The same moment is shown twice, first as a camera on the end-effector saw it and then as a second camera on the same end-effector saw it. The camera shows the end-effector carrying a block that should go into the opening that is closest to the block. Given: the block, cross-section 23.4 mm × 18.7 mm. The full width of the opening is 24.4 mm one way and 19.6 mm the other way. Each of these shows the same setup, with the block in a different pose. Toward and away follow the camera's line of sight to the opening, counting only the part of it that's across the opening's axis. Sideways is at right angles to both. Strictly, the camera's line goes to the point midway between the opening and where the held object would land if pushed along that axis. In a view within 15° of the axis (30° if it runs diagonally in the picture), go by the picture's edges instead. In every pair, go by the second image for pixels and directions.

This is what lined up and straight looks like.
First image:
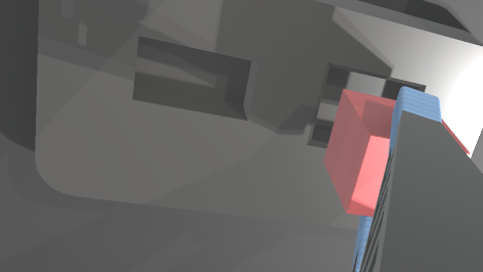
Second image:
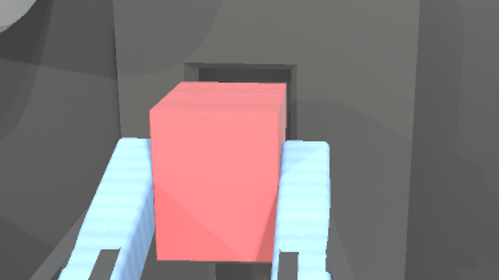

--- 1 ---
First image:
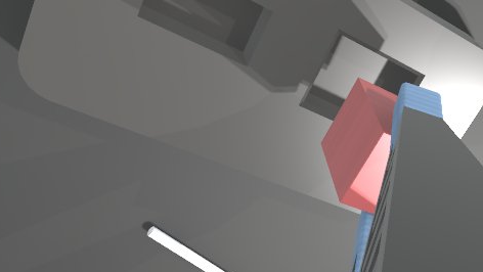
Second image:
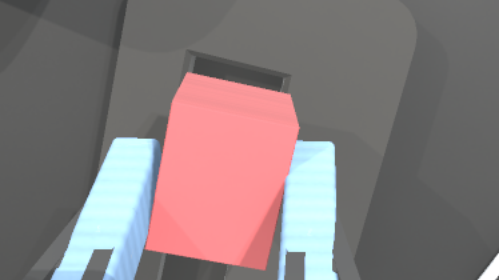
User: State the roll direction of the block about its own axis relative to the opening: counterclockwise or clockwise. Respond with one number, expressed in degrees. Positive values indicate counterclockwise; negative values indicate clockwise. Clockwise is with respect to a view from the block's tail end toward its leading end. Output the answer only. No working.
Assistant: 1
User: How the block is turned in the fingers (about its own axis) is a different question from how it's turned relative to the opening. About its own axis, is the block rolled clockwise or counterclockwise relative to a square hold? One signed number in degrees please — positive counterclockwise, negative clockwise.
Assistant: -12
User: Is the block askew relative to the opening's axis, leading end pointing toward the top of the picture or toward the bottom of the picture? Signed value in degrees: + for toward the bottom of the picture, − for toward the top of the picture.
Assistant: 0
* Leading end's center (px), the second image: (226, 144)
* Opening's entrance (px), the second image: (225, 123)
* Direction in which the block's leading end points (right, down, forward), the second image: [-0.09, -0.28, 0.95]
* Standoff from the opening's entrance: 19 mm
